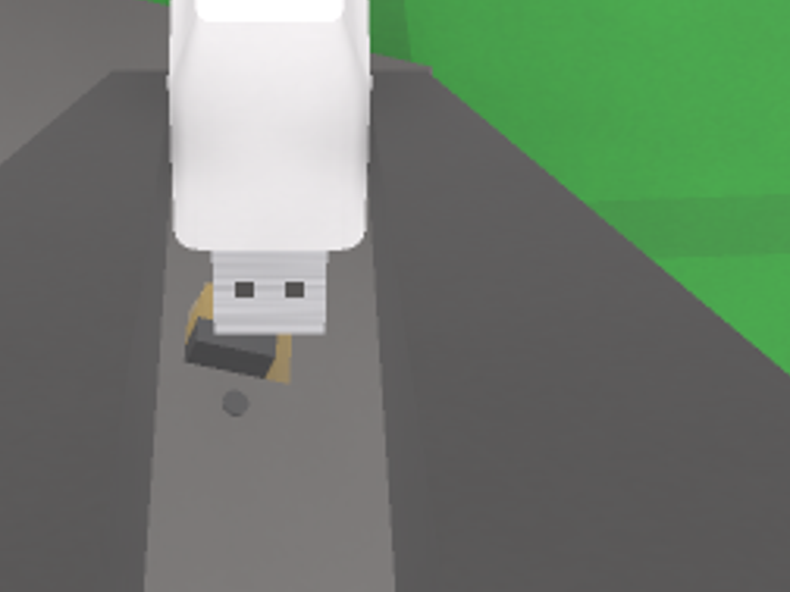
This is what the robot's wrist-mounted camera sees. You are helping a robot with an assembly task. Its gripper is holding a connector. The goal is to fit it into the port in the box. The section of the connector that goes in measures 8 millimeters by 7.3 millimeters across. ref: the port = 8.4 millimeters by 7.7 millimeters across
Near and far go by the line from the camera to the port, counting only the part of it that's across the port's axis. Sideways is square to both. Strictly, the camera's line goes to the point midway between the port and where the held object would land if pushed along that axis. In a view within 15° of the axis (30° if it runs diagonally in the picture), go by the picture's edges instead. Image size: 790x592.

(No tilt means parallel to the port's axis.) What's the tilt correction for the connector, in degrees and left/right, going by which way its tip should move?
14.9° left
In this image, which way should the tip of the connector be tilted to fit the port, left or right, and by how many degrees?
Left, 14.9 degrees
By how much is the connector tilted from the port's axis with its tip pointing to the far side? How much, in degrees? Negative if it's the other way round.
+6.0
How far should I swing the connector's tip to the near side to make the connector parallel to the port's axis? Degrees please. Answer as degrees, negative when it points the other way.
+6.0
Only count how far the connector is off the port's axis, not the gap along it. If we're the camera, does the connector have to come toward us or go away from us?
away from us
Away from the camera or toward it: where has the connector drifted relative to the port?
Toward it
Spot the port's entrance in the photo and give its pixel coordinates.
(239, 331)
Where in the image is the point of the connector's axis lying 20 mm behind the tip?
(269, 120)
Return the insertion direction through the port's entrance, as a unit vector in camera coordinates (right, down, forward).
[-0.28, 0.71, 0.65]
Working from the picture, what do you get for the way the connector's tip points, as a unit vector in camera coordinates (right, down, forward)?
[0.00, 0.74, 0.68]
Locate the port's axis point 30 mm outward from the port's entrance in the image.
(355, 89)
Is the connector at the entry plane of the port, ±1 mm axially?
No
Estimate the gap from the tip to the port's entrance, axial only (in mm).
10.4 mm
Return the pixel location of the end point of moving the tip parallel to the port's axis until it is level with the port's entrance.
(232, 371)
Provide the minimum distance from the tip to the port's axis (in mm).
3.8 mm
